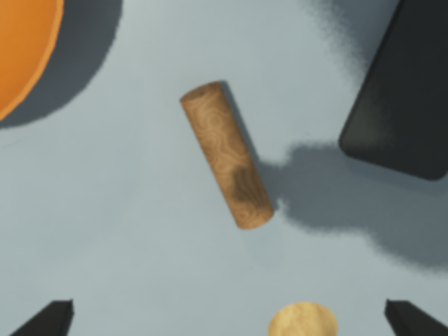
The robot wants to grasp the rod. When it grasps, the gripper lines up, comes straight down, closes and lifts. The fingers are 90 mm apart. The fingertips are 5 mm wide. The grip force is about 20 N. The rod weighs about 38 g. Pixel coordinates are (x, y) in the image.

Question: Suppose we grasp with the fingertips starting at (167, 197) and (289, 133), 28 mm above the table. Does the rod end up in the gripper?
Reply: No
